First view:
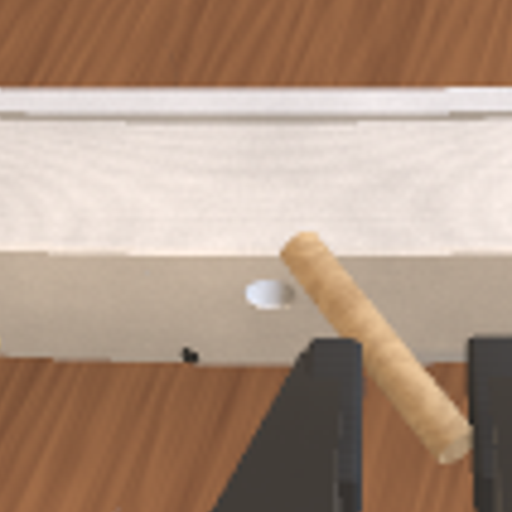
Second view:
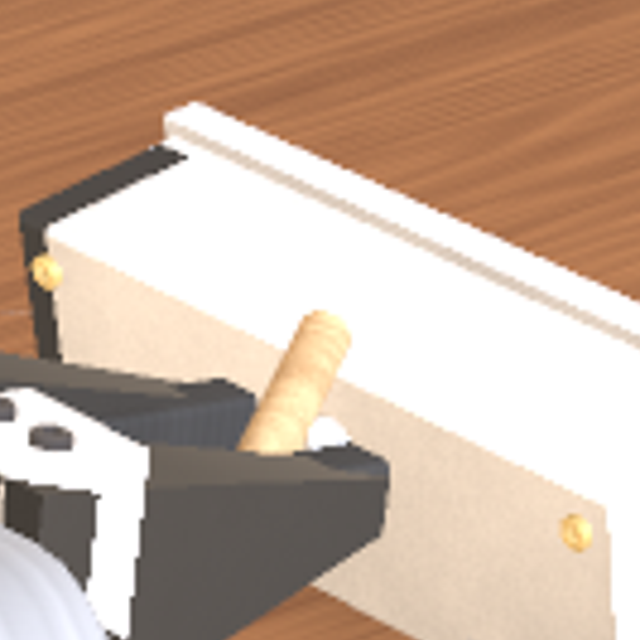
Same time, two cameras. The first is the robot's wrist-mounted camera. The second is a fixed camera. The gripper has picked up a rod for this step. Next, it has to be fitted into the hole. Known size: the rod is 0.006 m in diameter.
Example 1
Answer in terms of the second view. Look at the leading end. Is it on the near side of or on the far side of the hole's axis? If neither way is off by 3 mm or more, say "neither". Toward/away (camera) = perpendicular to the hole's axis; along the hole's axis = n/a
Near side
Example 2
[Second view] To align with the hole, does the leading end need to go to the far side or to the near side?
Far side
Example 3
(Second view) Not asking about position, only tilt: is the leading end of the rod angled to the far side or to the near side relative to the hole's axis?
Far side
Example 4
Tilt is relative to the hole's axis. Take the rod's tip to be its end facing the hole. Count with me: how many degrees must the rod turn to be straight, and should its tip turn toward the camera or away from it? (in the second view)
27 degrees, toward the camera.
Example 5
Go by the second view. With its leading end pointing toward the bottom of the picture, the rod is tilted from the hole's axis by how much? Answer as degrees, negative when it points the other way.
-19
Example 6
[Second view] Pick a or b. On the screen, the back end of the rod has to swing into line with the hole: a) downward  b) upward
b
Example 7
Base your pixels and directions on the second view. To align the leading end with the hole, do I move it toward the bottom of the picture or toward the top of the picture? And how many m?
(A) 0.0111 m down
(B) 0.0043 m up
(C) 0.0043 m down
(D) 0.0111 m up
A
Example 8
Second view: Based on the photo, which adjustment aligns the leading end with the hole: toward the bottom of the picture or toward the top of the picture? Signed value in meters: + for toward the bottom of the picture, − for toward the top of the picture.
0.0111
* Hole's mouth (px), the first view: (271, 294)
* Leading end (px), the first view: (299, 247)
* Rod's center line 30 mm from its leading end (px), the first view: (424, 406)
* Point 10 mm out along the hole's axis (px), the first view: (267, 351)
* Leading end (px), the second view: (324, 335)
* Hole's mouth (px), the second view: (331, 447)
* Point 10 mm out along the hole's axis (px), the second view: (265, 483)
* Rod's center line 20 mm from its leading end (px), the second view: (278, 430)
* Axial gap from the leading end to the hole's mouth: 0.0042 m
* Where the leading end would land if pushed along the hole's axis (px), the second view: (353, 320)
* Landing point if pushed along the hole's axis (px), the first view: (300, 222)
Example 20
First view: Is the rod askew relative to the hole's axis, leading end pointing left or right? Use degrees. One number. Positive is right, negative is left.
-33
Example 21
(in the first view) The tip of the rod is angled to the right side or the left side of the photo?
It is angled to the left side.
